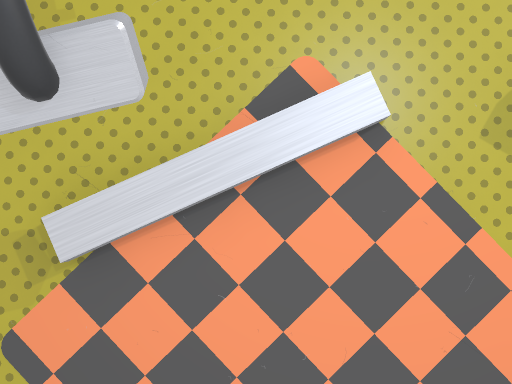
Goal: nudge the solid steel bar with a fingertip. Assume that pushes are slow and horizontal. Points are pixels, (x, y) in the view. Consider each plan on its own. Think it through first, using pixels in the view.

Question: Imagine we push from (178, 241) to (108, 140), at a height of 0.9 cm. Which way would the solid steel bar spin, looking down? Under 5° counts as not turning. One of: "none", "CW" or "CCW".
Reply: Center of mass: (217, 167)
Looking along the push, its line passes 5.0 cm left of the center of mass.
Pushing on the left turns it clockwise.
Answer: CW

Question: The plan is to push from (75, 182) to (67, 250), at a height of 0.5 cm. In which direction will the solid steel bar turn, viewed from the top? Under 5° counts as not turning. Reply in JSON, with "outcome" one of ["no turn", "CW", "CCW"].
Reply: Center of mass: (217, 167)
Looking along the push, its line passes 9.7 cm right of the center of mass.
Pushing on the right turns it counterclockwise.
Answer: {"outcome": "CCW"}

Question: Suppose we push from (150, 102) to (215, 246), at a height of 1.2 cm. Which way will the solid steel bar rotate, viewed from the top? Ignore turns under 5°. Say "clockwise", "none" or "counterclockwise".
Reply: Center of mass: (217, 167)
Looking along the push, its line passes 2.3 cm right of the center of mass.
Pushing on the right turns it counterclockwise.
Answer: counterclockwise

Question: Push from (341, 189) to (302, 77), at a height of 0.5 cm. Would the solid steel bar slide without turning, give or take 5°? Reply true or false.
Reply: Center of mass: (217, 167)
Looking along the push, its line passes 7.5 cm right of the center of mass.
Pushing on the right turns it counterclockwise.
Answer: false

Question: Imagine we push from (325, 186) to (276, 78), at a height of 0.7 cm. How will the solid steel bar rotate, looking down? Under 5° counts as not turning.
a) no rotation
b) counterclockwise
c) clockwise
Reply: Center of mass: (217, 167)
Looking along the push, its line passes 6.2 cm right of the center of mass.
Pushing on the right turns it counterclockwise.
Answer: b
